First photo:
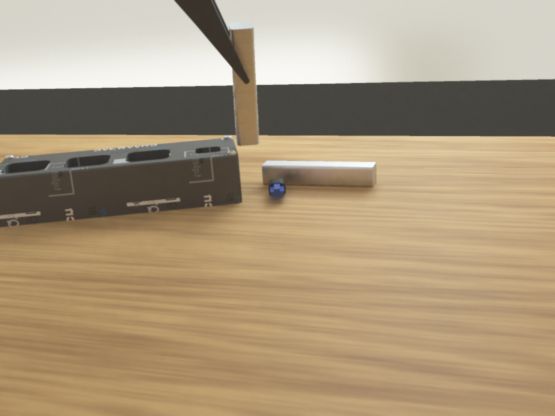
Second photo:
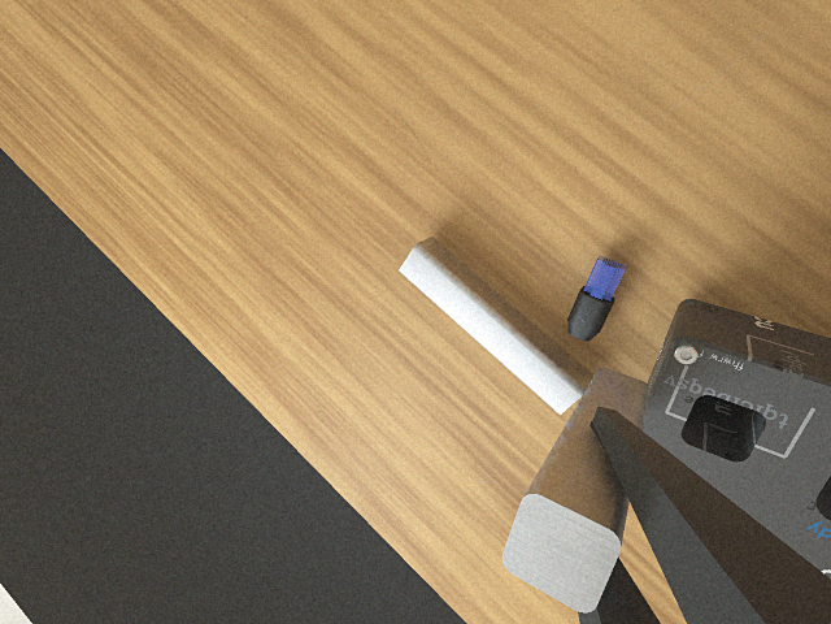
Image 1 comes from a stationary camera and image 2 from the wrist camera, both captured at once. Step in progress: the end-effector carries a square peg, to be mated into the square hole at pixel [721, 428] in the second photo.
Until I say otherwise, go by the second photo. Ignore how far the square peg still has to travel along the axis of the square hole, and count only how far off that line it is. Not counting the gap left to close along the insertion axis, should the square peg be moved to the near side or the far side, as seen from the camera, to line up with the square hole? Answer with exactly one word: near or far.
far
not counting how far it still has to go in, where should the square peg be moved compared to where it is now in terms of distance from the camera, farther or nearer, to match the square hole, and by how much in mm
farther, 6 mm
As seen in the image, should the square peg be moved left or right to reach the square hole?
Right
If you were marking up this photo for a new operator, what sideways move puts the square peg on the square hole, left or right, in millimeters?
Right, 34 mm
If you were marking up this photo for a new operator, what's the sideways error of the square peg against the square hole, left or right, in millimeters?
Left, 34 mm
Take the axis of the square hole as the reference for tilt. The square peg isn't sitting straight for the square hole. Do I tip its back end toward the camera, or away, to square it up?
Away
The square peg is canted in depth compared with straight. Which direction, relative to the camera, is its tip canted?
Away from the camera
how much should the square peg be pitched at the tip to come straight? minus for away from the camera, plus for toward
+11°
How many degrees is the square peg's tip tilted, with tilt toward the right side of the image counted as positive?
-2°
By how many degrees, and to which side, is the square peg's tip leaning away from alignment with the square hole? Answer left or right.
2 degrees, left
